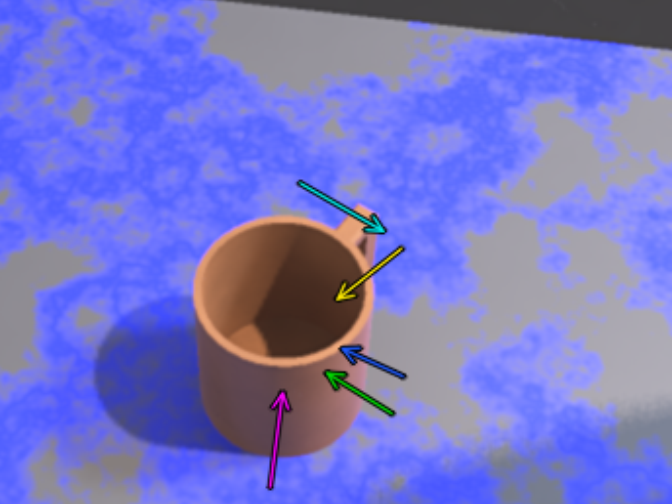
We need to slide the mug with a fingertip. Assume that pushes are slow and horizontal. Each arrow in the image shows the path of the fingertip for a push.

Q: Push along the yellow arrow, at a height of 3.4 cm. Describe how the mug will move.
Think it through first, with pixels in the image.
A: The push goes from (401, 248) to (337, 299).
In the image, it goes mostly left.
The center of mass is at (290, 337).
The push's line passes through the center of mass.
Pushing left, through the center of mass, slides it with almost no turn.
Answer: It slides along with almost no turn.
